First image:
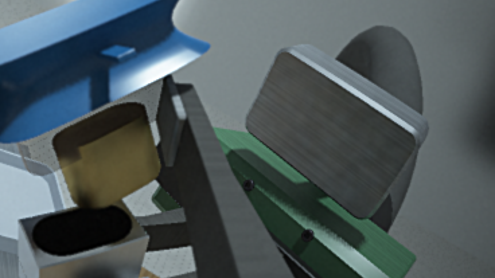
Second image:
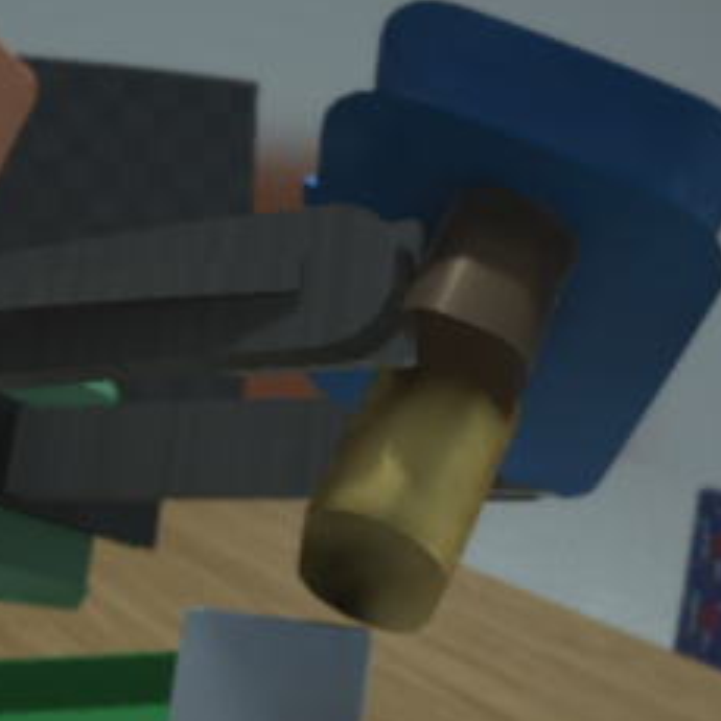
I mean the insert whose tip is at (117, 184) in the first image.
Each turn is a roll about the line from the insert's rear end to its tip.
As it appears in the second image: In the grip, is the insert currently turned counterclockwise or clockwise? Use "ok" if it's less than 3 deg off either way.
Clockwise
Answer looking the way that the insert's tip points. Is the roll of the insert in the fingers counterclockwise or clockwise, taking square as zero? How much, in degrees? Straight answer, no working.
26 deg counterclockwise
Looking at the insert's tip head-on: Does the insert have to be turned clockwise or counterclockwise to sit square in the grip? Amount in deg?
26 deg counterclockwise
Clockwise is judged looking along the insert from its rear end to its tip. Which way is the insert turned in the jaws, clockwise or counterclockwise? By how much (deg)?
26 deg counterclockwise
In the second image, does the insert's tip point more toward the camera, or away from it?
Toward
